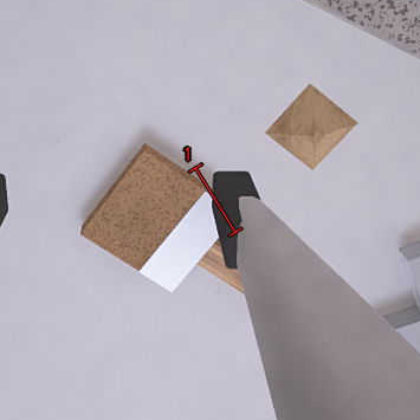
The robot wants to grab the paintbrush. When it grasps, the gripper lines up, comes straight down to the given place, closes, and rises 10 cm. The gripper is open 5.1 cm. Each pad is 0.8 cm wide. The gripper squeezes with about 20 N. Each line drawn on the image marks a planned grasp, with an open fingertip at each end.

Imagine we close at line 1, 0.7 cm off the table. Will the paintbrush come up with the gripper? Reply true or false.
false
